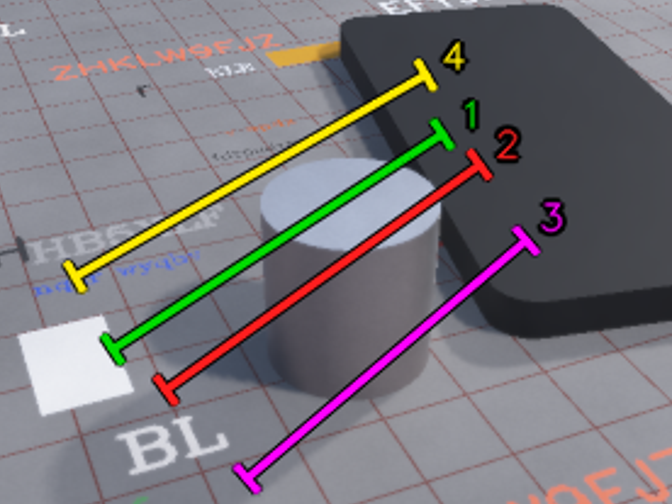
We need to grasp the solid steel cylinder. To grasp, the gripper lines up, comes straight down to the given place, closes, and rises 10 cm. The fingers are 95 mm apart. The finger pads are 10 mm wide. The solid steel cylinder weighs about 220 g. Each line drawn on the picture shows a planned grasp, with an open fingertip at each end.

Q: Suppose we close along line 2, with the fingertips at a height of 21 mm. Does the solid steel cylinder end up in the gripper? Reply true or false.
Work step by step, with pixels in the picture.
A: Open fingertips: (165, 390) and (479, 164)
Way in: clear.
The fingers overlap it by 13 mm from their tips.
Width at the pads: 32 mm
Once gripped, the pads press on it head-on.
Weight: about 220 g
Center of mass: (349, 277), 1 mm horizontally from the middle of where it's gripped
The pads can hold that.
Answer: true
